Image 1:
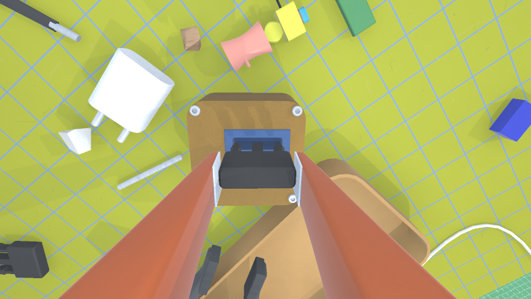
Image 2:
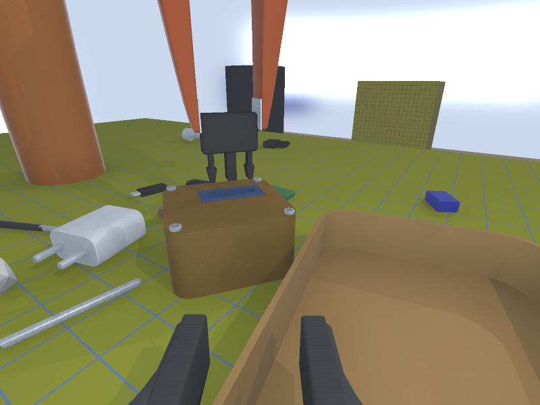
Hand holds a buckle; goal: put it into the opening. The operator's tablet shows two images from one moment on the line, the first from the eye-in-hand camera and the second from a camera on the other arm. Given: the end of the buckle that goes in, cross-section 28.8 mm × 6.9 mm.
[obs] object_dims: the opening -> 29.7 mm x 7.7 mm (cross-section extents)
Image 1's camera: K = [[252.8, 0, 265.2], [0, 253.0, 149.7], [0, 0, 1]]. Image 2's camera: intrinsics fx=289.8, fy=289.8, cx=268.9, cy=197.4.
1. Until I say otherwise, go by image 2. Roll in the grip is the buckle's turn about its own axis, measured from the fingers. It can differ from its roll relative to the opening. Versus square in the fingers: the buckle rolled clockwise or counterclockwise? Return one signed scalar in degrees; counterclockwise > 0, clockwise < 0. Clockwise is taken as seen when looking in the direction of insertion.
0
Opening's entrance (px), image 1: (257, 143)
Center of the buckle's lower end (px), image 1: (257, 148)
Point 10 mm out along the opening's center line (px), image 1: (257, 149)
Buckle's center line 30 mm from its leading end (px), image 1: (257, 170)
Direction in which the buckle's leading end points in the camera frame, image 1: [-0.03, -0.34, 0.94]
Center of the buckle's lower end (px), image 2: (231, 179)
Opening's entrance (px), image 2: (231, 192)
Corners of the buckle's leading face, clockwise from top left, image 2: (208, 179), (250, 175), (253, 178), (210, 182)
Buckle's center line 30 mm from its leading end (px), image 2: (228, 129)
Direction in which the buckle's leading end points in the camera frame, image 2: [-0.01, 0.93, 0.37]
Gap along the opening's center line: 8.5 mm
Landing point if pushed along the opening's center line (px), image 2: (231, 192)
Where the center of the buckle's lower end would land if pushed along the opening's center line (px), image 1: (257, 143)

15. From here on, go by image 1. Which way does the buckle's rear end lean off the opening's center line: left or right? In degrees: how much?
0°
